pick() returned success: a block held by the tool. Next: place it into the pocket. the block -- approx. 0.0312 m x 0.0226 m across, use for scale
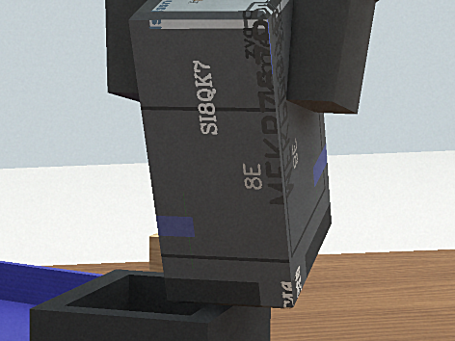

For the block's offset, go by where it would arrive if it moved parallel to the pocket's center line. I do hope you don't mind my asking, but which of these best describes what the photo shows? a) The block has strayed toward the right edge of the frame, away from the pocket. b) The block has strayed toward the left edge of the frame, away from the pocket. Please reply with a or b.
a
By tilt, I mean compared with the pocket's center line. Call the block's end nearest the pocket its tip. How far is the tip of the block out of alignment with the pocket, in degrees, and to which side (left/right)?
6.7 degrees, right
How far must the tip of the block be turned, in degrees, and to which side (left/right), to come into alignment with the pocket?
6.7 degrees, left
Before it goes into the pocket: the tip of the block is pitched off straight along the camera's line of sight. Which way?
Away from the lens
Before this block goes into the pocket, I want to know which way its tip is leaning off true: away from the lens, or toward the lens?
Away from the lens
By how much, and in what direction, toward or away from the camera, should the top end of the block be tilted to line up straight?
18.1° away from the camera
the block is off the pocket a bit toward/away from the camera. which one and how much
toward, 3.1 mm
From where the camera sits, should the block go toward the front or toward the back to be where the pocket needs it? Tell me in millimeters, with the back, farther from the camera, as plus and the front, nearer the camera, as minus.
+3.1 mm
